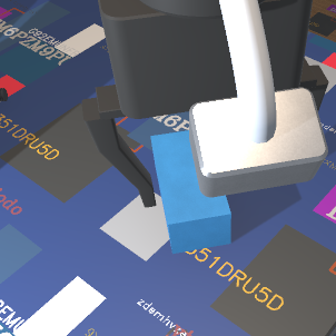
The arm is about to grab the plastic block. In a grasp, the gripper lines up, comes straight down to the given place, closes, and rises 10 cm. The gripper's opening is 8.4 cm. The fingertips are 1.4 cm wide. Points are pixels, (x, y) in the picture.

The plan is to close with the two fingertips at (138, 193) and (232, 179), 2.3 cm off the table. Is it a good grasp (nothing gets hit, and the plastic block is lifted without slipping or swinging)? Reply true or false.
true
